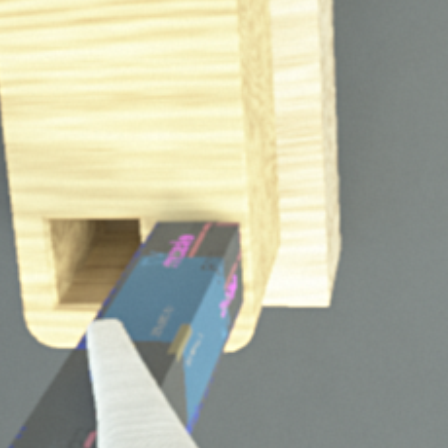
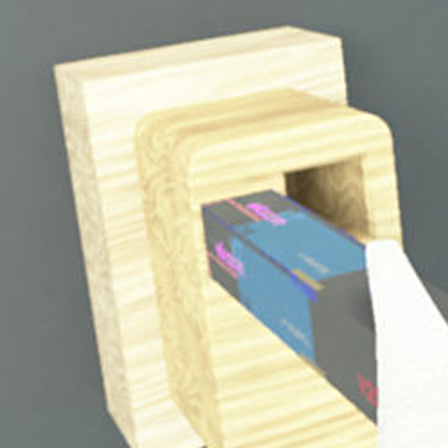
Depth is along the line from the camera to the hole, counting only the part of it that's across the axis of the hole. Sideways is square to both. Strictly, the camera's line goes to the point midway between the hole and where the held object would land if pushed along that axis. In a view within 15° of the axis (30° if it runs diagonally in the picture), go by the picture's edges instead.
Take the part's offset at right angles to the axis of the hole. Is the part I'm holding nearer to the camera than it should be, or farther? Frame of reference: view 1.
It's nearer than it should be.
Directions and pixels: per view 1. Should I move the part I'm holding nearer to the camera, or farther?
I should move it farther.
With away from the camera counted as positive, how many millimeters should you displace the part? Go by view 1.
11.0 mm
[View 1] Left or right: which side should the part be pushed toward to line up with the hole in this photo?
left
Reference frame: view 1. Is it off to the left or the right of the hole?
right
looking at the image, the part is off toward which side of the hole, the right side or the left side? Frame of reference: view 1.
the right side
